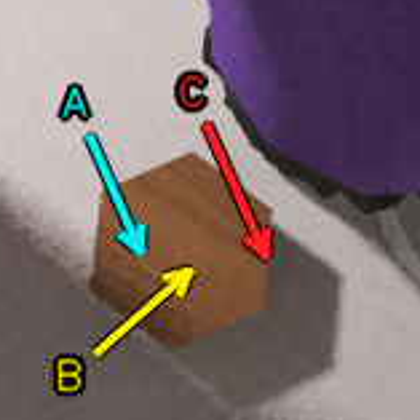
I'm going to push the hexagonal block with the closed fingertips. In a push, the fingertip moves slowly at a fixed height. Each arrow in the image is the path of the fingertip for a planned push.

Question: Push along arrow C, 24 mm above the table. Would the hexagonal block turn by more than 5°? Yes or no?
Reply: Yes
